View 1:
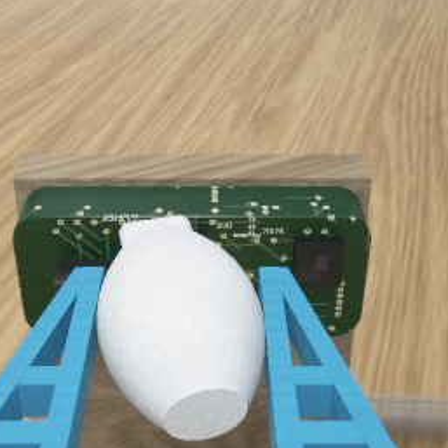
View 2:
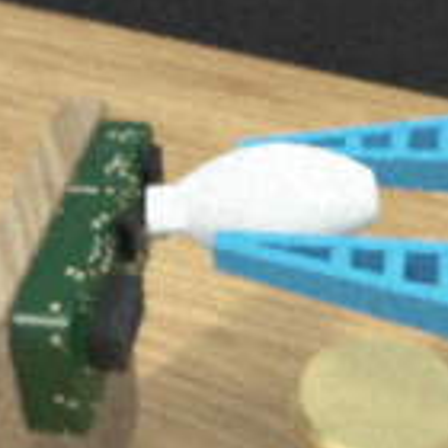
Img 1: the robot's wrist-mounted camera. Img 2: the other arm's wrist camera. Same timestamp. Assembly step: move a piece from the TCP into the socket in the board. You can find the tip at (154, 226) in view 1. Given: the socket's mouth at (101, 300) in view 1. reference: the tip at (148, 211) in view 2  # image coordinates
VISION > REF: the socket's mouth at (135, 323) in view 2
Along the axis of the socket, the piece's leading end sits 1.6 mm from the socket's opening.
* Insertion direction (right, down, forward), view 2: [-0.98, -0.07, 0.17]
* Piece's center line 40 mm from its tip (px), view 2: (351, 196)
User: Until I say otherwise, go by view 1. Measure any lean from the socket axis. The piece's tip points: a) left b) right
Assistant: a
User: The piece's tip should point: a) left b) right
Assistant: b
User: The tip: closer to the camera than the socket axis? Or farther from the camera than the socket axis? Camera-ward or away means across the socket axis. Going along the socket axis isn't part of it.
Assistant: Closer
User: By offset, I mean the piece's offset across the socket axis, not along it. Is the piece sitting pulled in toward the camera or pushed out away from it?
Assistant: Pulled in toward the camera, 21 mm.
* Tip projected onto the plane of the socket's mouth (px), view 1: (155, 221)
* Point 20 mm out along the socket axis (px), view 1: (86, 377)
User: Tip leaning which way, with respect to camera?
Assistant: Away from the camera.
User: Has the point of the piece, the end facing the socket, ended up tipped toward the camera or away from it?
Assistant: Away from it
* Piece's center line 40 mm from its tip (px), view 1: (199, 392)
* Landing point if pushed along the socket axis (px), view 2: (140, 210)
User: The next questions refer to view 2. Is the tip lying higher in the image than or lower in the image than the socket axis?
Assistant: Higher
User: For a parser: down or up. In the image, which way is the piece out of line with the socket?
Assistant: up
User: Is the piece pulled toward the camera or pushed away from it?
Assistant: pulled
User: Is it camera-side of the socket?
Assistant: Yes.
